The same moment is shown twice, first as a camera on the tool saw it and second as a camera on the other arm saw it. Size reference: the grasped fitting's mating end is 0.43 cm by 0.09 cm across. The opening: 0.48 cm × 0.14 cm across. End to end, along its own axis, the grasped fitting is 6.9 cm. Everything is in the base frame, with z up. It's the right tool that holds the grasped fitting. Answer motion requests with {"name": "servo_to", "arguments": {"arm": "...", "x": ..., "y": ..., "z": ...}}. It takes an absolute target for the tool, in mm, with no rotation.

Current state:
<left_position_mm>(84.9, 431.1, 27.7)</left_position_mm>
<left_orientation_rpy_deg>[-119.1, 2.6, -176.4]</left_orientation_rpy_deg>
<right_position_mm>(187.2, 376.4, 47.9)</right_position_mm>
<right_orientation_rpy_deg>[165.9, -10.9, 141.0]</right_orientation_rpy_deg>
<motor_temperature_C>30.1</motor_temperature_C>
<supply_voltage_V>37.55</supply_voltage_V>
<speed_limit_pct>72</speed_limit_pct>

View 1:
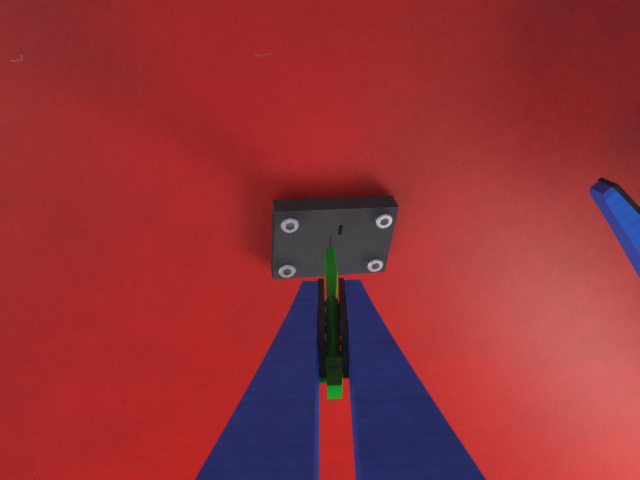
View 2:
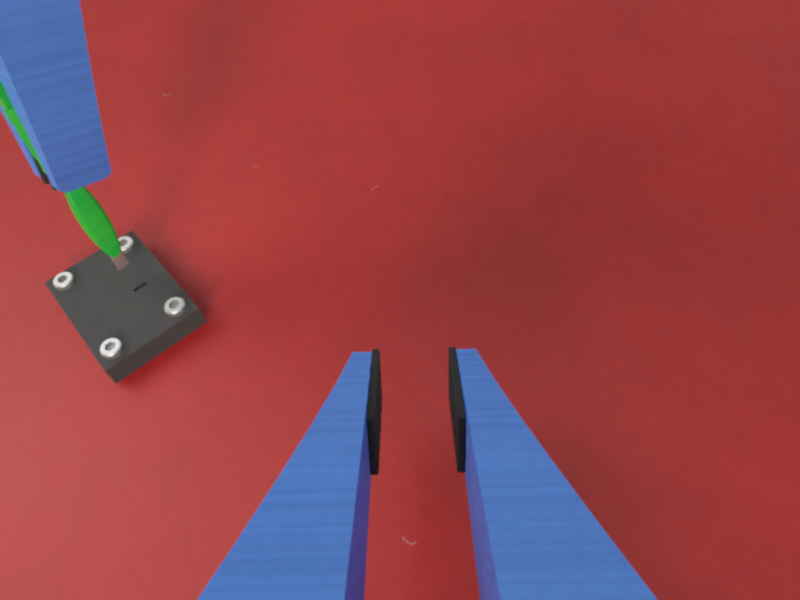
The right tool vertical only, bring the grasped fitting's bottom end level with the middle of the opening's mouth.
{"name": "servo_to", "arguments": {"arm": "right", "x": 187.2, "y": 376.4, "z": 41.6}}

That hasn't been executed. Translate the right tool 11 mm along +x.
{"name": "servo_to", "arguments": {"arm": "right", "x": 198.2, "y": 376.4, "z": 47.9}}
